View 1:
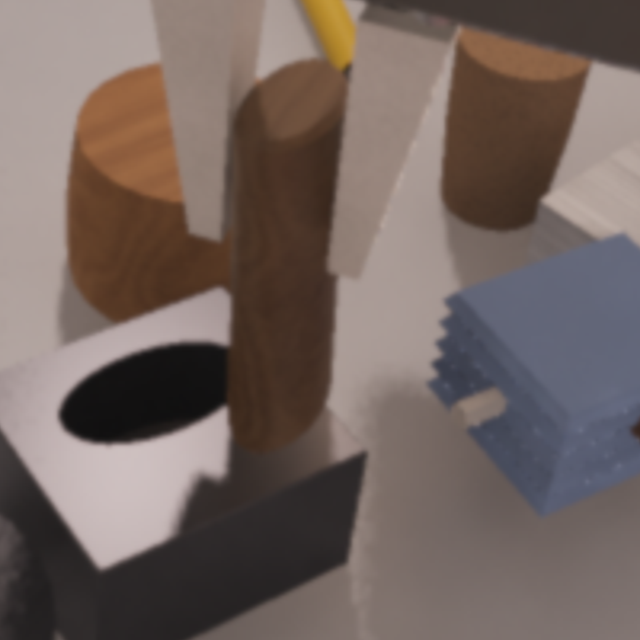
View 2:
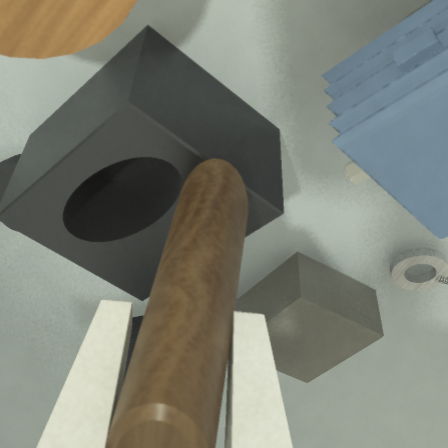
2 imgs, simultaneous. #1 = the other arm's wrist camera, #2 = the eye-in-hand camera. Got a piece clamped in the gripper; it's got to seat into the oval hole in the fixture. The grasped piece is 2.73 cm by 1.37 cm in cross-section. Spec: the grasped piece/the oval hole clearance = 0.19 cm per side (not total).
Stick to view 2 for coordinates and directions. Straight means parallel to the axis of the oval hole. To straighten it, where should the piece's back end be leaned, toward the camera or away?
It should be leaned away from the camera.

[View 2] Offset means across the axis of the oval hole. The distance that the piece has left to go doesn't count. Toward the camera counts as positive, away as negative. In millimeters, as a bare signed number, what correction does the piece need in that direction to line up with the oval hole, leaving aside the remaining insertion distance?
-3.7

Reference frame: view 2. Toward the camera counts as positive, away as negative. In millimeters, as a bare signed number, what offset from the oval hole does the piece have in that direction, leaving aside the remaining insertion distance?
3.7

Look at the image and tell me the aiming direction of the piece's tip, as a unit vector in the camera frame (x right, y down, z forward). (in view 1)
[-0.05, 0.85, 0.52]

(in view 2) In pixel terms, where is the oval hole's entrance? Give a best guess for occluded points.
(120, 202)

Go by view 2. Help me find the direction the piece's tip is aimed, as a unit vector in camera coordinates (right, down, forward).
[0.13, -0.47, 0.87]

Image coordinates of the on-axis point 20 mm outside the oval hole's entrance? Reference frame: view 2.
(100, 289)

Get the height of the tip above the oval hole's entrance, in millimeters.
2.5

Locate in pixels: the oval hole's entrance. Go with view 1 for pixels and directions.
(155, 391)

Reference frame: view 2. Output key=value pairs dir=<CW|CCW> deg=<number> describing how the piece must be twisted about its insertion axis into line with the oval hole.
dir=CW deg=38.5

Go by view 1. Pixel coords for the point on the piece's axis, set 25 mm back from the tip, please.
(286, 259)

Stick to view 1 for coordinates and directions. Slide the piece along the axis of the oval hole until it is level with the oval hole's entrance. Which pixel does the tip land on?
(279, 414)

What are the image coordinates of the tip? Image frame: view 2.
(212, 211)

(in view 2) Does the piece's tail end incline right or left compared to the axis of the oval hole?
left

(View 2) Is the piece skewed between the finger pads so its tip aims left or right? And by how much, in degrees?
6.0° right

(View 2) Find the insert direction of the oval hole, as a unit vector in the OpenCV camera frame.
[0.04, -0.60, 0.80]

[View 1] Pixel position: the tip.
(280, 402)

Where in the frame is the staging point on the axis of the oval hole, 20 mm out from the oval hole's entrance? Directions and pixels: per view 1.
(161, 293)

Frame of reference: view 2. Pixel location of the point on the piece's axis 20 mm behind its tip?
(195, 290)

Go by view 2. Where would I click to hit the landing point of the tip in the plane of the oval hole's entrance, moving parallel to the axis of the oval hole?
(213, 202)

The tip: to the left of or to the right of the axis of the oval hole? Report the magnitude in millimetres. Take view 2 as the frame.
18.3 mm right

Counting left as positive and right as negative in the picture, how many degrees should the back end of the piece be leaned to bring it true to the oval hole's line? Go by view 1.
-3.6°

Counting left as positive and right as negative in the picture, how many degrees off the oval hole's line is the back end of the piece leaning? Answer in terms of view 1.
3.6°
